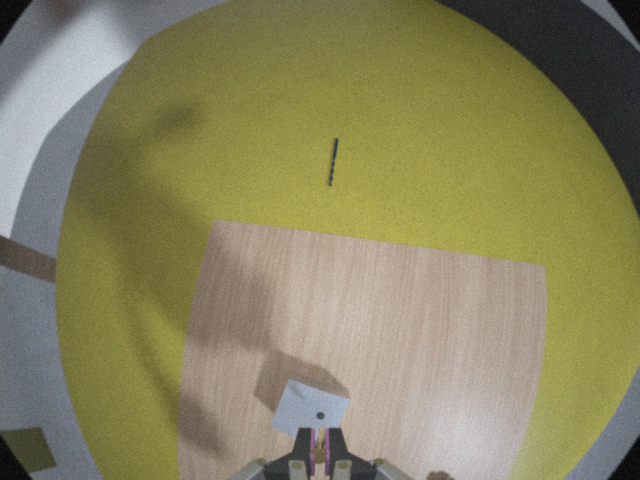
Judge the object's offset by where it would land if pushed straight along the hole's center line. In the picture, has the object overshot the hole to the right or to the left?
It has overshot to the right.

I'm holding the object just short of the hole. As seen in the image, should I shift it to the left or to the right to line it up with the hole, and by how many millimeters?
To the left, 2.5 mm

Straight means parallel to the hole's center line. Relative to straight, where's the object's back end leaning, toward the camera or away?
It's leaning toward the camera.

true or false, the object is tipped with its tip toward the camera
false

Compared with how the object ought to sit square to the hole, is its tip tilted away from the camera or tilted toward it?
Away from the camera
